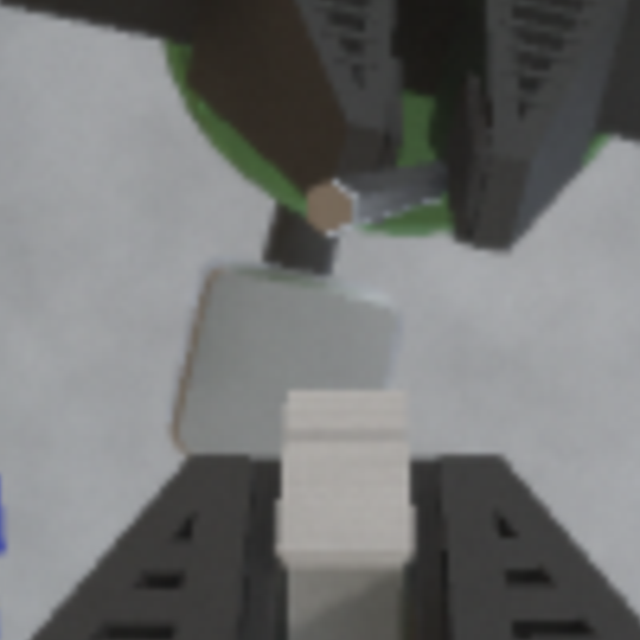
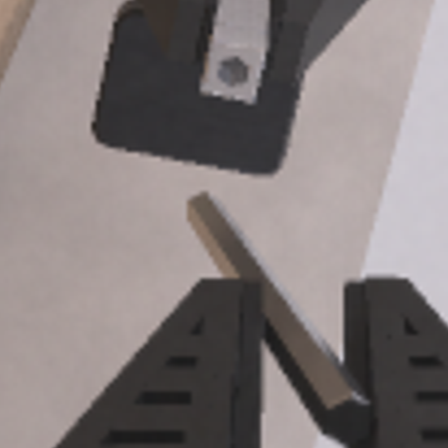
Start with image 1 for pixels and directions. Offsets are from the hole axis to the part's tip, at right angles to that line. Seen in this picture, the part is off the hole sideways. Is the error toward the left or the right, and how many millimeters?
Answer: Toward the left, 1.5 mm

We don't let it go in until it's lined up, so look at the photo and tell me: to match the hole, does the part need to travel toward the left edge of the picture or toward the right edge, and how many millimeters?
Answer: Toward the right edge, 1.5 mm

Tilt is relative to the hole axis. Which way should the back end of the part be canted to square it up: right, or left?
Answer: It should be canted left.

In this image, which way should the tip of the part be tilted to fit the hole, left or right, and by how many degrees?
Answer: Right, 9 degrees

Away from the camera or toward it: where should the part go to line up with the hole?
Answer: Away from it

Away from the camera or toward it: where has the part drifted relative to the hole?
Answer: Toward it

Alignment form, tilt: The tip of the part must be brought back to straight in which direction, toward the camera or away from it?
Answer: The tip must be brought back 18° away from the camera.

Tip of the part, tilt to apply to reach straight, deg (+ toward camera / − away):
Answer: -18°

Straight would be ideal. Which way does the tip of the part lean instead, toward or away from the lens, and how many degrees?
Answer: Toward the lens, 18°
